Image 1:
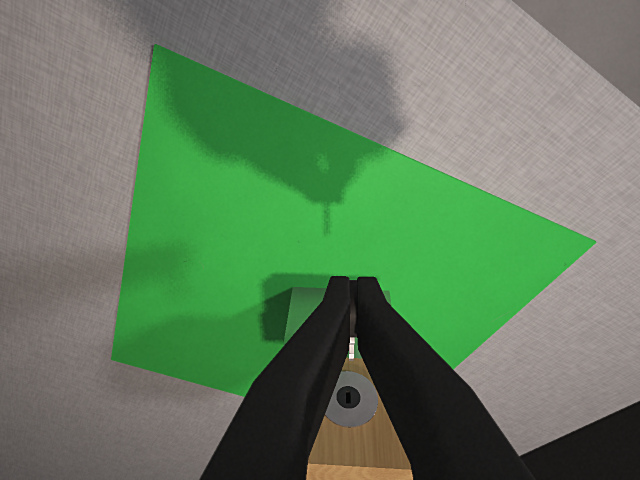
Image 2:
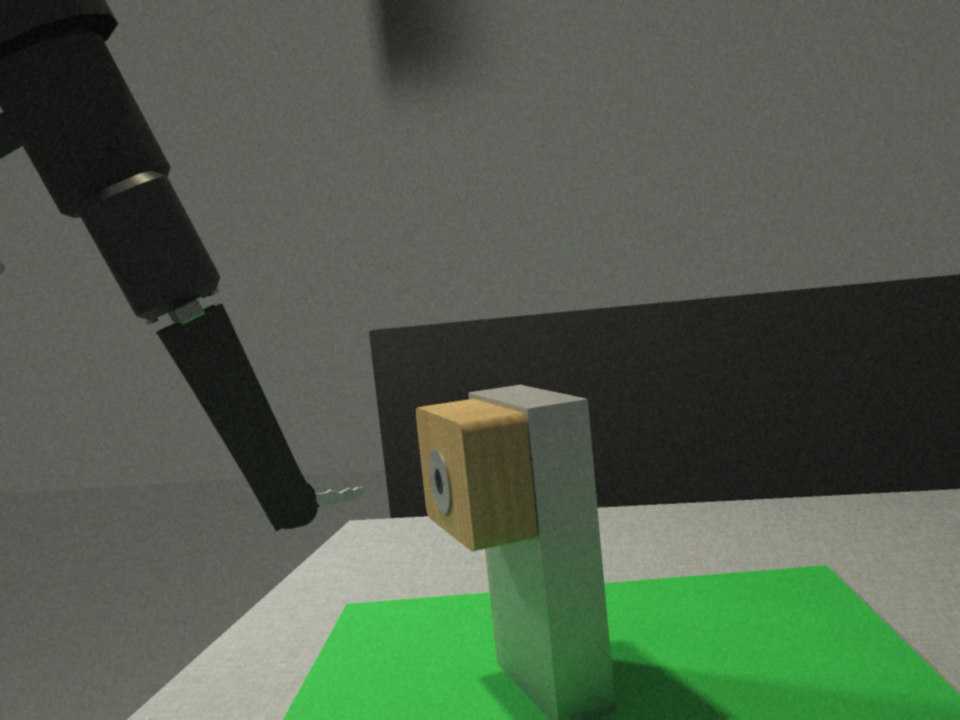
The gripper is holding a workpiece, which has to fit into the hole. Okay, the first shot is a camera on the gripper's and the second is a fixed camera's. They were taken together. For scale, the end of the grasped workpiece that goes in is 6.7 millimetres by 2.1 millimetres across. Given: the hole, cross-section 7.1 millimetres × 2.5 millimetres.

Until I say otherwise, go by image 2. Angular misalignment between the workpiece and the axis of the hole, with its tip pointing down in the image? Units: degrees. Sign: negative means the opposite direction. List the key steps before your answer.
Tip at (364, 489)
20 mm back along its center line: (321, 498)
If it were straight, that would be at (321, 497)
The difference has a component of 0.9 px down in the image
At about 2.21 px/mm, that's 0.9 / 2.21 = 0.4 mm
Its rear end leans asin(0.4 / 20) = 1° that way, so its tip points up in the image
Answer: -1
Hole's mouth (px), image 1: (348, 397)
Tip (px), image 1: (351, 359)
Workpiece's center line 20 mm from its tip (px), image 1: (352, 329)
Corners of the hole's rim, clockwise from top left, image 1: (345, 390), (350, 390), (350, 403), (345, 403)
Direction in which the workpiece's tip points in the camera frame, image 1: [0.03, 0.81, 0.58]
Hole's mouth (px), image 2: (438, 481)
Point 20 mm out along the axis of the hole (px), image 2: (398, 489)
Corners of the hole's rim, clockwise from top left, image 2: (437, 473), (438, 474), (440, 489), (438, 488)
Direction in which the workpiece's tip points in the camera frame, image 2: [0.92, -0.15, 0.36]
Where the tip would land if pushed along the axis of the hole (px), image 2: (438, 476)
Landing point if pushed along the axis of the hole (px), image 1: (347, 401)
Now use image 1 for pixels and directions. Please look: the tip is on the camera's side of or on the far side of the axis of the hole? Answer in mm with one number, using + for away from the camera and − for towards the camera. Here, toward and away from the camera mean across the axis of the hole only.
-2.6
